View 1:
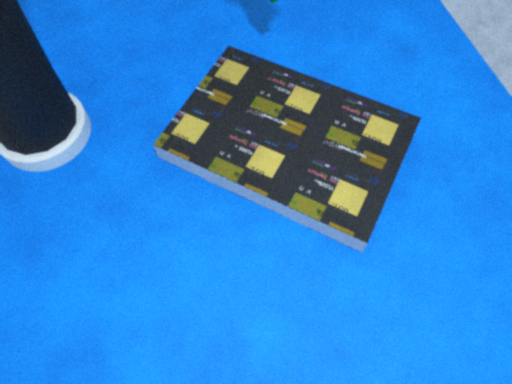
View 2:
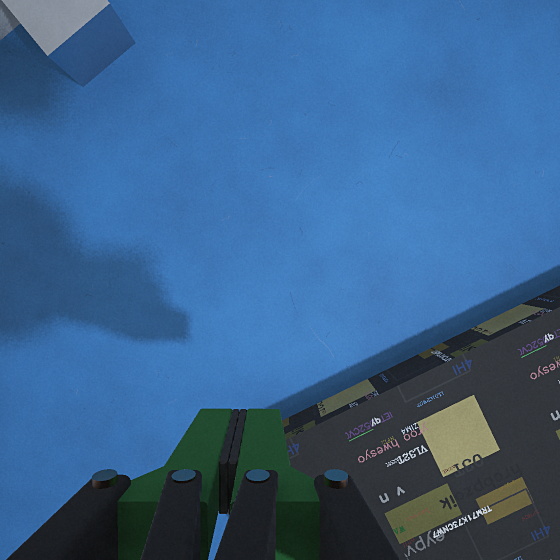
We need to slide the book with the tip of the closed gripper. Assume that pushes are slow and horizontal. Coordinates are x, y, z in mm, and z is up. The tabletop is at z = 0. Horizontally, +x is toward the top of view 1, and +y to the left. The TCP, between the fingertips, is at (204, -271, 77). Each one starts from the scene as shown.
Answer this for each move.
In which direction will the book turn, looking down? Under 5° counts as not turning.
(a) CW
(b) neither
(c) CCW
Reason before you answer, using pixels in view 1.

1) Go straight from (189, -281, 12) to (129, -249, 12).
Center of mass: (288, 138)
Path: (278, 55) to (248, 98)
Looking along the push, its line passes 57 mm right of the center of mass.
Pushing on the right turns it counterclockwise.
Answer: c

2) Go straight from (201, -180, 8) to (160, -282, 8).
Center of mass: (288, 138)
Path: (188, 51) to (280, 78)
Looking along the push, its line passes 73 mm left of the center of mass.
Pushing on the left turns it clockwise.
Answer: a

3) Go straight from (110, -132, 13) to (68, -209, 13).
Center of mass: (288, 138)
Path: (133, 114) to (206, 148)
Looking along the push, its line passes 47 mm right of the center of mass.
Pushing on the right turns it counterclockwise.
Answer: c
